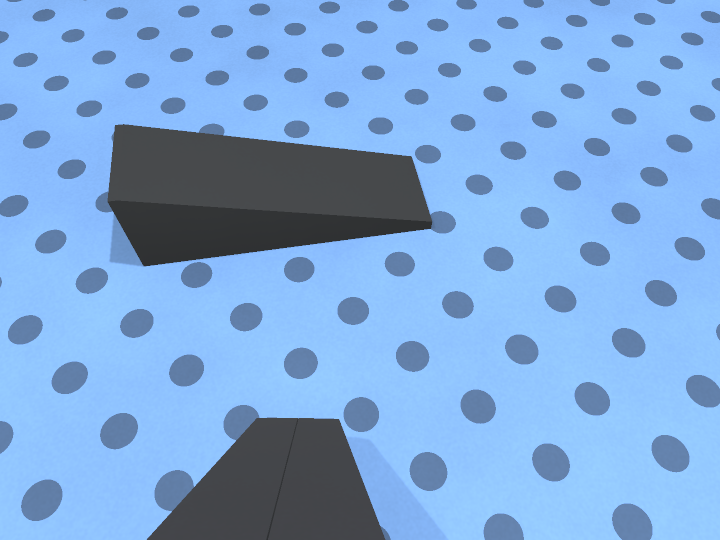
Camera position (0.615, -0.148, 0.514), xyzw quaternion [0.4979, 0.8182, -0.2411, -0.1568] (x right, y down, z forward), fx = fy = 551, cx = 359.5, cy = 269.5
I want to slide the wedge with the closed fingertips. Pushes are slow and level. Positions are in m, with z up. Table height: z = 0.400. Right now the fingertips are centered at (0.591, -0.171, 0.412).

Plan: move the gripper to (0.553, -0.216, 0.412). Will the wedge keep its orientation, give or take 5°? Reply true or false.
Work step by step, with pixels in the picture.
The push goes from (298, 426) to (217, 201).
In the picture, it goes mostly up.
The center of mass is at (245, 194). Projected to the push's height, it's at (243, 185).
The push's line passes left of the center of mass.
Pushing up, left of the center of mass, turns it clockwise.
Answer: false

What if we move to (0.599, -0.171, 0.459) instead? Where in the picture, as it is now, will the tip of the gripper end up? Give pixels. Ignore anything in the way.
(230, 354)
